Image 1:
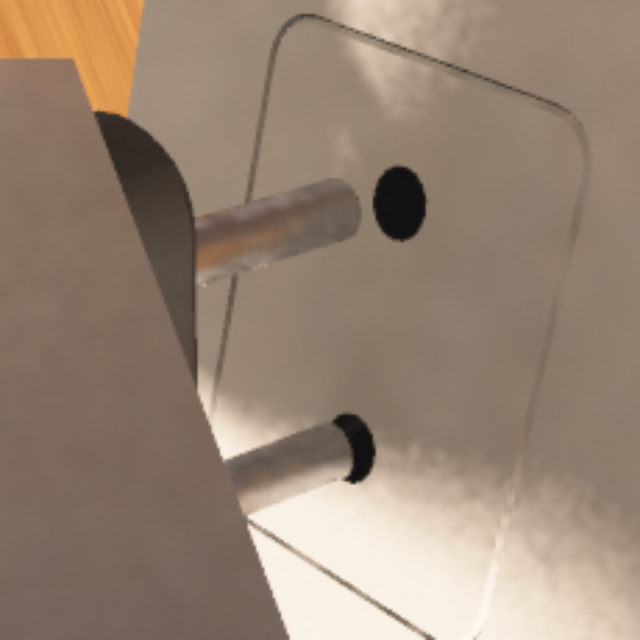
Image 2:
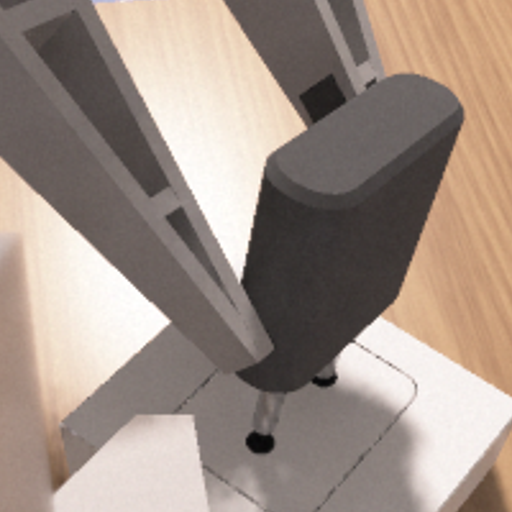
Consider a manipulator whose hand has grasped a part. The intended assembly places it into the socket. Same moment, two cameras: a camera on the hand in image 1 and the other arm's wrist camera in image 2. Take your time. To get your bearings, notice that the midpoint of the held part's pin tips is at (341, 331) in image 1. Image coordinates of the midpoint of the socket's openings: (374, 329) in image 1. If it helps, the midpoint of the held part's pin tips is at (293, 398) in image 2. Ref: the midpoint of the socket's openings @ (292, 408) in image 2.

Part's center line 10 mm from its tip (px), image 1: (232, 369)
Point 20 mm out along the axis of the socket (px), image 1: (159, 355)
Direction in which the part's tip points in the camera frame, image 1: [0.79, -0.30, 0.53]
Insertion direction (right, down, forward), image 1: [0.77, -0.14, 0.62]
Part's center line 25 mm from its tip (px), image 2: (325, 290)
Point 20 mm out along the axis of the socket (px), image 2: (302, 338)
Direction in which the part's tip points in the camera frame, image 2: [-0.16, 0.60, 0.78]
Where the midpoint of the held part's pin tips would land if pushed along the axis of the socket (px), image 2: (292, 408)
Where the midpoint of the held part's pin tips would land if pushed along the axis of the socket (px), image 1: (374, 327)
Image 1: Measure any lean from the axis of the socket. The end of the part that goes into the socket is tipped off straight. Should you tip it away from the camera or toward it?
away
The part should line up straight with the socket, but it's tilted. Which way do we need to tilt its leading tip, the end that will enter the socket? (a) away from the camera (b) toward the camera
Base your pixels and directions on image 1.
a
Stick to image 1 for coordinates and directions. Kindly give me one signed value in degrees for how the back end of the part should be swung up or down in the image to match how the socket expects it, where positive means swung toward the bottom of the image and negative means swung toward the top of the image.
-10°
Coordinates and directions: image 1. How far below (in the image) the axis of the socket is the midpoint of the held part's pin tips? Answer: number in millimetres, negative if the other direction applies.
-0.1
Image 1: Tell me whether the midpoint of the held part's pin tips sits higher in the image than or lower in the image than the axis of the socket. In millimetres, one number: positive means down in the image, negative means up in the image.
-0.1
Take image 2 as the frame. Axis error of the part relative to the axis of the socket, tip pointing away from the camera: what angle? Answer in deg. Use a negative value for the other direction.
-9
